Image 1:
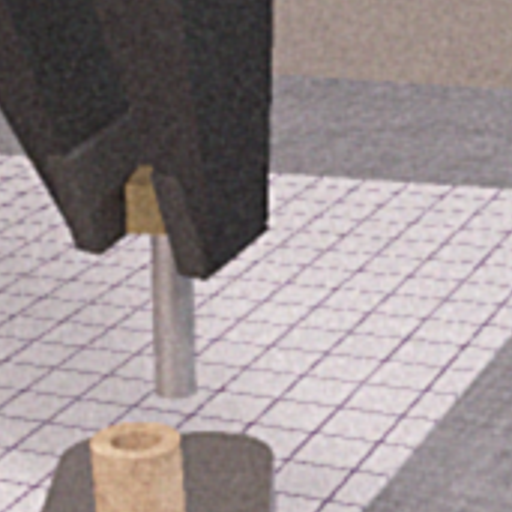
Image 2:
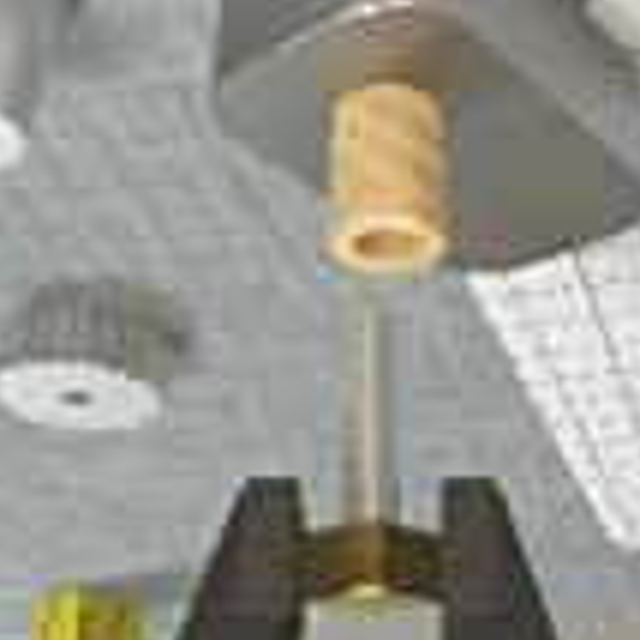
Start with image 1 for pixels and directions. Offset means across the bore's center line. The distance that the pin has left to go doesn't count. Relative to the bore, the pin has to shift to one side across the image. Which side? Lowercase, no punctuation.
left
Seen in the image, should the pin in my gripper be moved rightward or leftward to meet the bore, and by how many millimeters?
Leftward, 6.3 mm
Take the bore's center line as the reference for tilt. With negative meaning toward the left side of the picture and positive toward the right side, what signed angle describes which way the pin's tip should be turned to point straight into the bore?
+2.5°
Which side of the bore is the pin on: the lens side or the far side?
the far side
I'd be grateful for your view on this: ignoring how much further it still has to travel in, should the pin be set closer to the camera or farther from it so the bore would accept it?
closer
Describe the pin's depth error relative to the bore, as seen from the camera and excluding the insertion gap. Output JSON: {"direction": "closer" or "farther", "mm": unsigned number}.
{"direction": "farther", "mm": 3.2}
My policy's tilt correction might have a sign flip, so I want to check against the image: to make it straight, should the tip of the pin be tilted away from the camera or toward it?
The tip should be tilted away from the camera.
